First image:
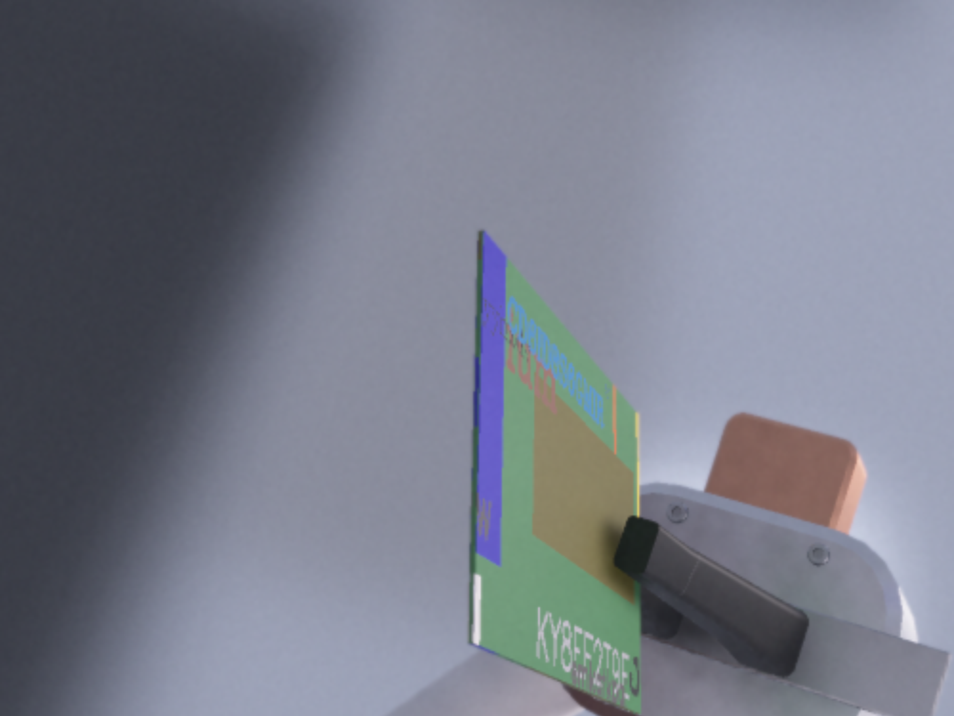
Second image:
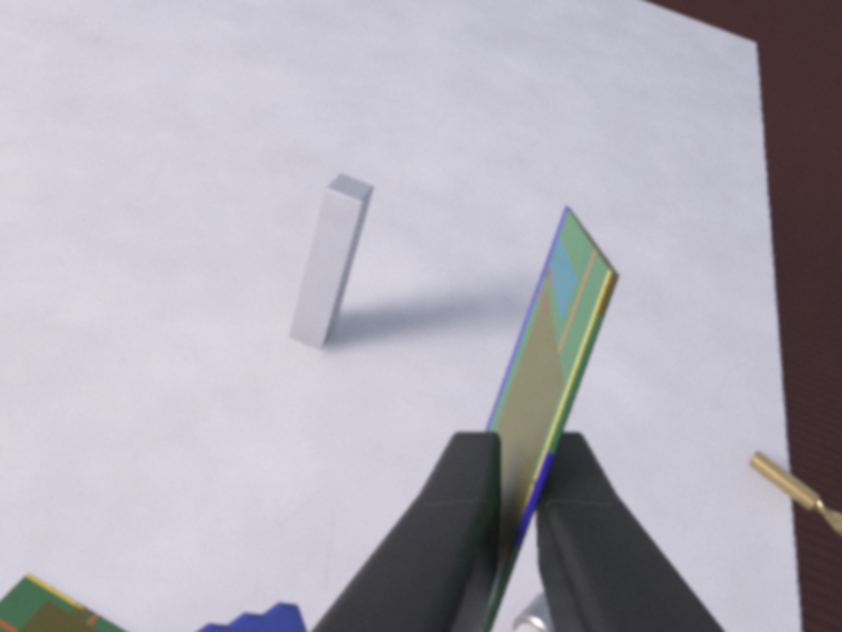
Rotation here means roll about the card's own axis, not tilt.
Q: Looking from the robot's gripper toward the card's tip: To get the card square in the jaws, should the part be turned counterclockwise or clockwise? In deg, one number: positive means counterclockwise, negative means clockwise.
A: 20
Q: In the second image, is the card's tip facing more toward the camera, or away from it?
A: away
